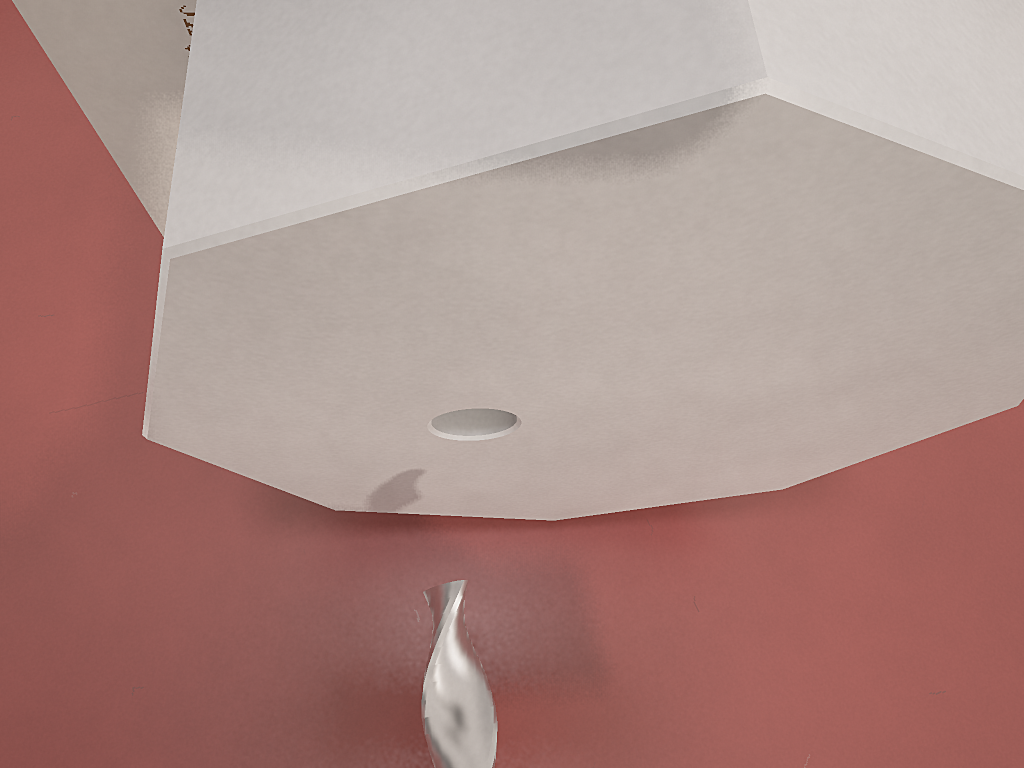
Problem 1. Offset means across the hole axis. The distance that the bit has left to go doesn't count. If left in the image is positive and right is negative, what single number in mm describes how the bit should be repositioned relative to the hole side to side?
-4.9 mm
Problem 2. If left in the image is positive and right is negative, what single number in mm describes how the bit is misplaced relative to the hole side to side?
+4.9 mm
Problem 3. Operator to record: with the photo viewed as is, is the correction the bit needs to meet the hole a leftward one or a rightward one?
Rightward
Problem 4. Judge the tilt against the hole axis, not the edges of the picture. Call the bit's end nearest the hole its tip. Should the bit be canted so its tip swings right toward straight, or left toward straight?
Right
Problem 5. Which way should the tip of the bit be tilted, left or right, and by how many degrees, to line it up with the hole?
Right, 5 degrees
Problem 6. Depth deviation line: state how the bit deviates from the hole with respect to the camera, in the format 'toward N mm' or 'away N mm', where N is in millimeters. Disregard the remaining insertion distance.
away 4.5 mm
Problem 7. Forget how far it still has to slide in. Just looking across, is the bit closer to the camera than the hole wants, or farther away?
farther away
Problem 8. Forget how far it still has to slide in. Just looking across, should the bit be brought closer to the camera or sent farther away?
closer
